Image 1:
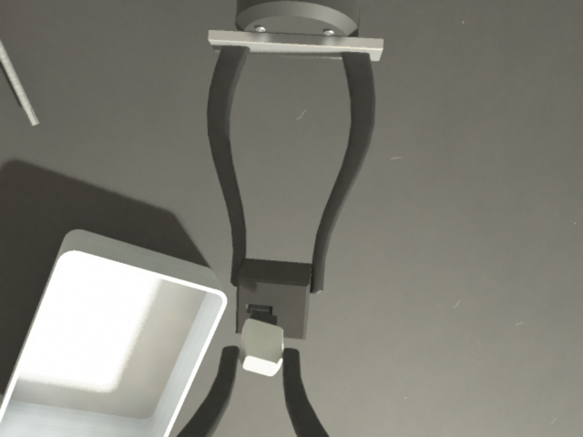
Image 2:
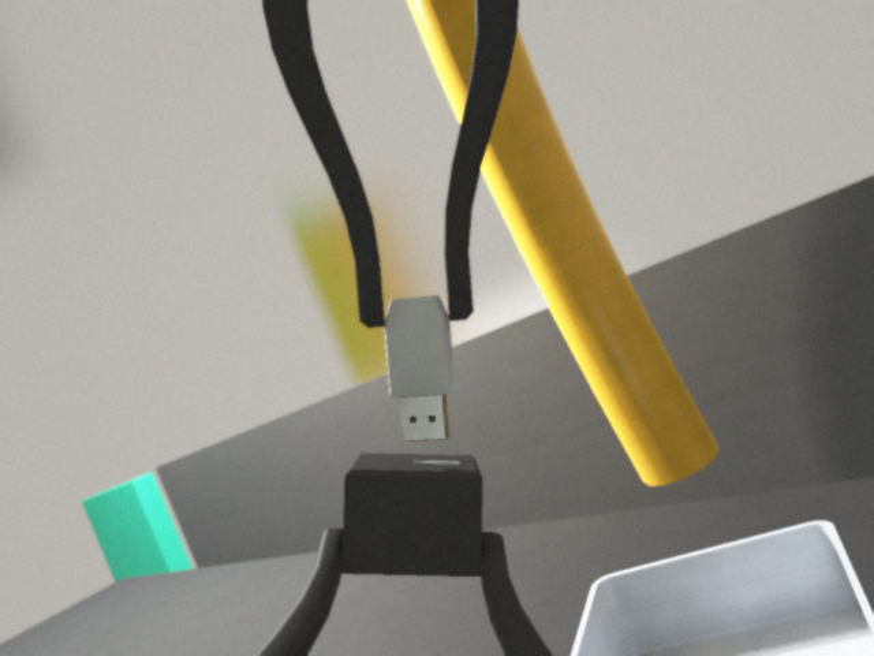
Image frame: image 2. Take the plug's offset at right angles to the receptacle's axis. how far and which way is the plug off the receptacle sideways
3 mm left

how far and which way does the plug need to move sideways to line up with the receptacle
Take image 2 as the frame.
3 mm right

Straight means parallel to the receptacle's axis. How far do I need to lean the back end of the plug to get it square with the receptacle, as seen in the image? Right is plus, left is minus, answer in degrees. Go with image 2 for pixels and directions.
6°
